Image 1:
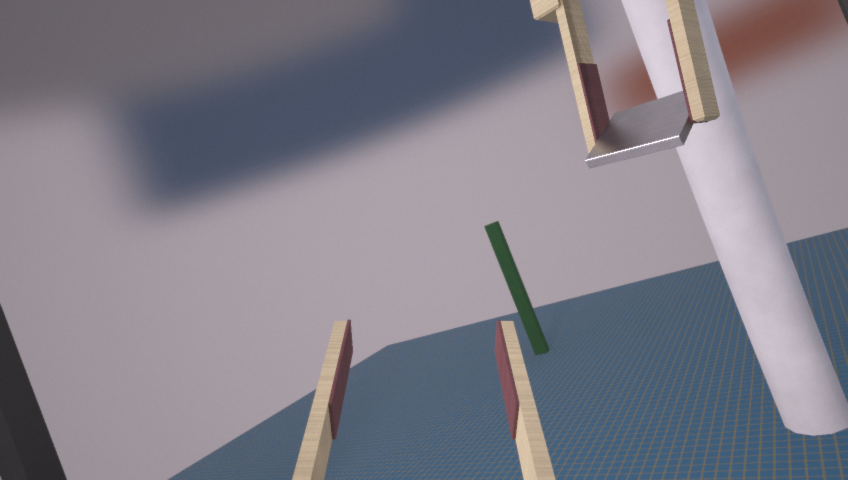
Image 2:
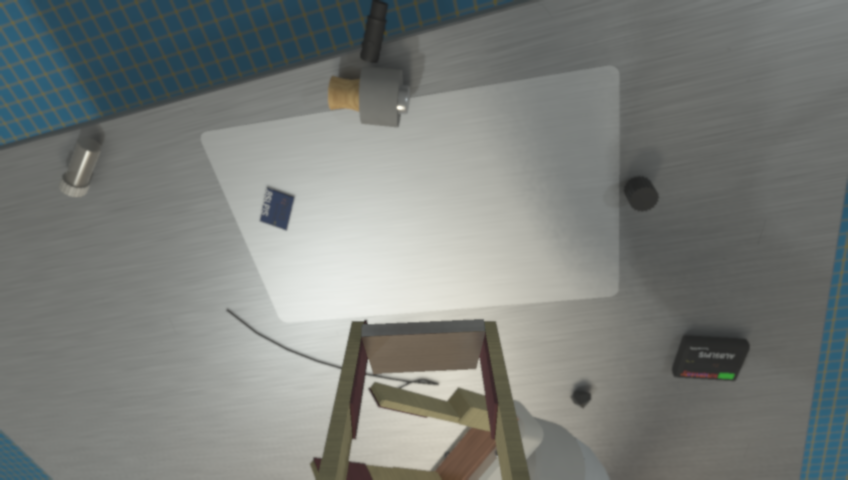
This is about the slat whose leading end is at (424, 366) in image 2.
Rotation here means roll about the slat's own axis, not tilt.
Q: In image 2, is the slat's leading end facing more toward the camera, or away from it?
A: away
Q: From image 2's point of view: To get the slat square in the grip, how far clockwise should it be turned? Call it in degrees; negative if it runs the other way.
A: 2
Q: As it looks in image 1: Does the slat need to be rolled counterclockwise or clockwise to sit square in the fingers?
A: counterclockwise
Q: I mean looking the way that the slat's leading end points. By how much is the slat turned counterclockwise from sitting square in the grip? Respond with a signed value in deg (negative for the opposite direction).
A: 2
